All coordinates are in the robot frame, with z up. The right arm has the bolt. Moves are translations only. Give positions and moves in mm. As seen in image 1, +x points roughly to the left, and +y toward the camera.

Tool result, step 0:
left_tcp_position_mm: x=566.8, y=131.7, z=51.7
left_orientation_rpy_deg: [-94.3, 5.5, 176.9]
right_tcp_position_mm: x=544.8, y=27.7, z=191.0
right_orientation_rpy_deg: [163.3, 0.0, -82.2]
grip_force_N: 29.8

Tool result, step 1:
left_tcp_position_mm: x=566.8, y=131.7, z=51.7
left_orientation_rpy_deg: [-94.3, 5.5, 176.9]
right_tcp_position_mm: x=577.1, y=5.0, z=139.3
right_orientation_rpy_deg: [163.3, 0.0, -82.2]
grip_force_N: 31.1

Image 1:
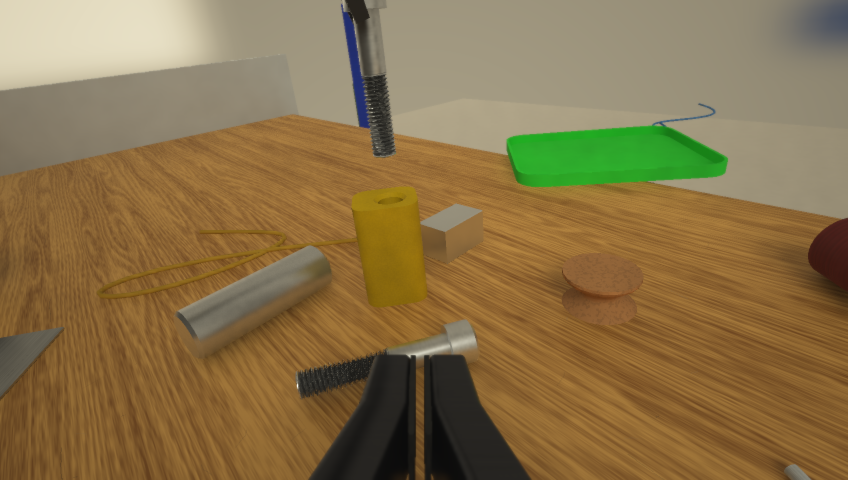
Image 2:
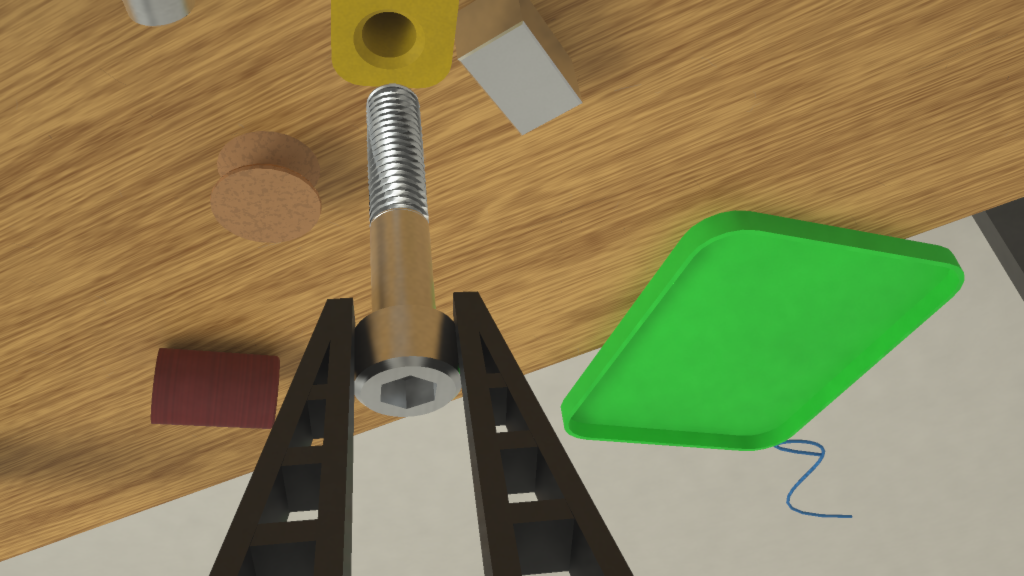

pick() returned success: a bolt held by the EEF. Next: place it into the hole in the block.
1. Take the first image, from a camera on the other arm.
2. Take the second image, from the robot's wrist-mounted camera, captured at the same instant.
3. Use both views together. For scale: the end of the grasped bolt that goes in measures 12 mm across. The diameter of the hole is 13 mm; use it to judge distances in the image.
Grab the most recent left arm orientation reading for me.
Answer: [-94.3, 5.5, 176.9]
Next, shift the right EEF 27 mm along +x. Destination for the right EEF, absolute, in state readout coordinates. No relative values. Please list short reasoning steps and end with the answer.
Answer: Now at x=577.1, y=5.0, z=139.3
Move by x=27.0, y=0.0, z=0.0
x: 577.1 + 27.0 = 604.1
y: 5.0 + 0.0 = 5.0
z: 139.3 + 0.0 = 139.3
Answer: x=604.1, y=5.0, z=139.3
